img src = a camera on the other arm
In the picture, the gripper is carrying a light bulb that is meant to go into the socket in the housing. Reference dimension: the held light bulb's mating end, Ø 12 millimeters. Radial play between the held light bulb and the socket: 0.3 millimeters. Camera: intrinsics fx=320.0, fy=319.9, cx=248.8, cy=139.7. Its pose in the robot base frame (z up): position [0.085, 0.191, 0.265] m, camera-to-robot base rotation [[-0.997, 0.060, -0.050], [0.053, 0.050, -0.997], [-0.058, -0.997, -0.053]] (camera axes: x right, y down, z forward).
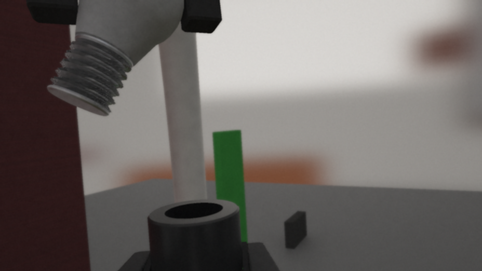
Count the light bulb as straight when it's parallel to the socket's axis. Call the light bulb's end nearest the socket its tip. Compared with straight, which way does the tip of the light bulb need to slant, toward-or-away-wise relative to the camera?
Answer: Away from the camera
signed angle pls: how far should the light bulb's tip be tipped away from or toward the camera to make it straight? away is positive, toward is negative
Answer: +9°
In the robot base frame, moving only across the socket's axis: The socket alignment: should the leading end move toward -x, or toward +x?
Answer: -x
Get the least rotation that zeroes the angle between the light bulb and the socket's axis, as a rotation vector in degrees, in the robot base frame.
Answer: [-15, 24, 0]
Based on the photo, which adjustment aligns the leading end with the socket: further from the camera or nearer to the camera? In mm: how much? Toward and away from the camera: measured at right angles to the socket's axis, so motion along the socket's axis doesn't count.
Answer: 0 mm
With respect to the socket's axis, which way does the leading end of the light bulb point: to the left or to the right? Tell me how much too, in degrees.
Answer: 28° left
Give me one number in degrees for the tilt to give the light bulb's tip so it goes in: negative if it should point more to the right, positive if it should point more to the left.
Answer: -28°
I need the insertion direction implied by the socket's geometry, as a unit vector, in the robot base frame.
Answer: [0.00, -0.01, -1.00]
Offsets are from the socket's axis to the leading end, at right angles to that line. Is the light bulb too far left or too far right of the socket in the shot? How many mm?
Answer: Left, 21 mm
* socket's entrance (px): (194, 210)
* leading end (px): (78, 103)
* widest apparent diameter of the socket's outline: 59 px
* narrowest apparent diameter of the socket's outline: 15 px
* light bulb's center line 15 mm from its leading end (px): (112, 38)
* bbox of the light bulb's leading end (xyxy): [46, 88, 108, 117]
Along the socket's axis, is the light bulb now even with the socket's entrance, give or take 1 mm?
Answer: no
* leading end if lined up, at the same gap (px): (186, 100)
